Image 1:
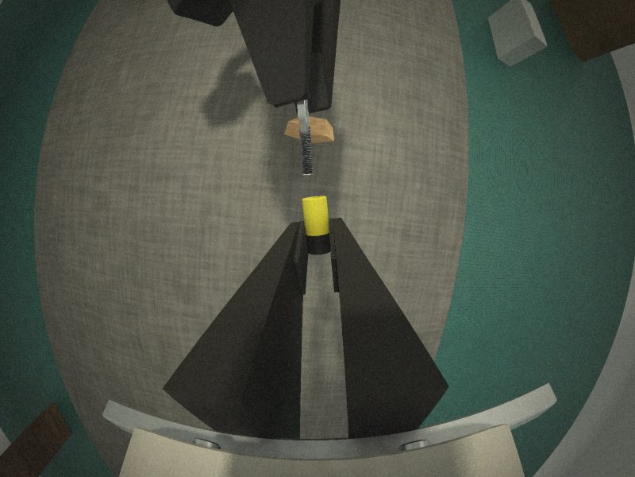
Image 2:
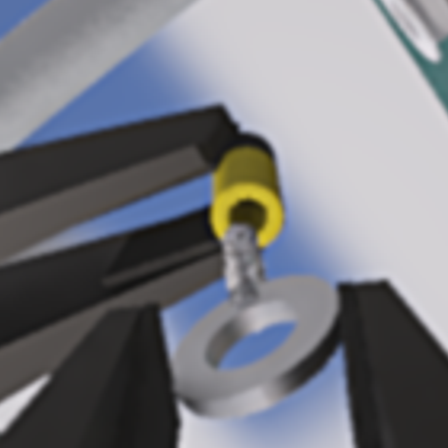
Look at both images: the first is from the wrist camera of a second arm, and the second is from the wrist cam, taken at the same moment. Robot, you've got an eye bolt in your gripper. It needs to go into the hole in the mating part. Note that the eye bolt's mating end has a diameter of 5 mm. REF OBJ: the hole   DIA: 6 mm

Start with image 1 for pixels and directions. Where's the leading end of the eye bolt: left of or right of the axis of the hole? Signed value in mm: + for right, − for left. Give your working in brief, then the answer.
Tip at (308, 175), hole at (314, 197)
Gap along the axis ≈ 9.8 mm
Pushed straight in, it lands at (310, 198)
Its miss has a component of 3.6 px left
Scale that way ≈ 2.35 px/mm
Offset = 3.6 / 2.35 = 1.5 mm
So: -1.5
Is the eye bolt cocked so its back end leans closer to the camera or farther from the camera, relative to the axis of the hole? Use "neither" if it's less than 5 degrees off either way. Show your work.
Tip at (308, 175)
30 mm back along its center line: (303, 106)
If it were straight, that would be at (300, 106)
The difference has a component of 0.6 px farther from the camera
At about 0.63 px/mm, that's 0.6 / 0.63 = 1.0 mm
Its back end leans asin(1.0 / 30) = 2° that way, so its tip points closer to the camera
So: neither
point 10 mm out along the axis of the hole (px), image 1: (311, 174)
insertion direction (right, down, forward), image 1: [0.10, 0.96, 0.24]
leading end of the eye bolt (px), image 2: (240, 239)
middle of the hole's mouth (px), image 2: (248, 217)
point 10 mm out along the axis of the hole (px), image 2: (251, 246)
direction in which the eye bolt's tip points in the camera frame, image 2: [-0.07, -0.50, 0.86]
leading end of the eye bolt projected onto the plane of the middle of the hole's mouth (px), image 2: (239, 211)
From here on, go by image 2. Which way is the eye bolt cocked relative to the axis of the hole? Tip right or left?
left
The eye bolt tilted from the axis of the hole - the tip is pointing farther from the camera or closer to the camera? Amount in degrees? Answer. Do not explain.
1 degree closer
